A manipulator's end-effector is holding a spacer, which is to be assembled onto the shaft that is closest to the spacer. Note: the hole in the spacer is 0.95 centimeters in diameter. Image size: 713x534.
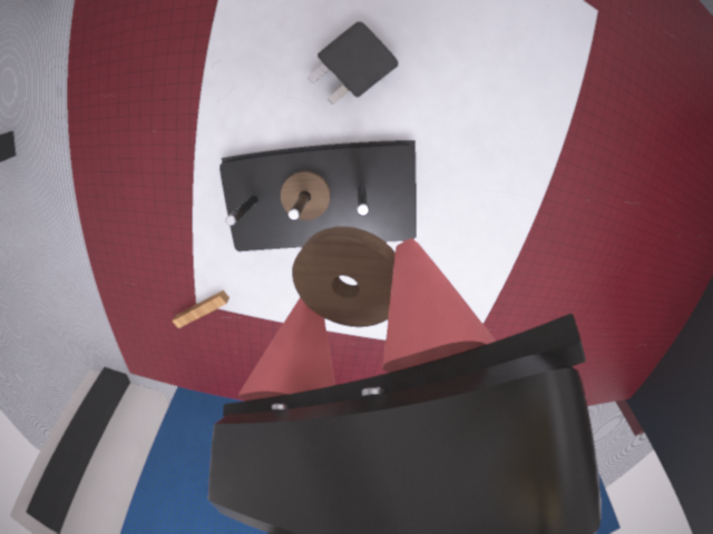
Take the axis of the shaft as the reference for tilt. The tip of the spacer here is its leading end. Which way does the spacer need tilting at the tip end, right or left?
Left
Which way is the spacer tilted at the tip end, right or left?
Right
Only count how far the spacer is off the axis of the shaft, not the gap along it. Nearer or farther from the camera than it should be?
nearer
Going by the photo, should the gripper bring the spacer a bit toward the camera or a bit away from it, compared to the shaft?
A bit away from the camera, 3 mm.
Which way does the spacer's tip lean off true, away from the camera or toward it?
Toward
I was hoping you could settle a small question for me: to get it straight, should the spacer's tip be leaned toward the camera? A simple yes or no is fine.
No
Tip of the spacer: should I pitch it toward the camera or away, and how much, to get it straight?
Away, 11°
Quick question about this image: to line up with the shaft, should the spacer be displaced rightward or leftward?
It should be displaced rightward.
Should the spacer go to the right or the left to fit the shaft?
It should go to the right.
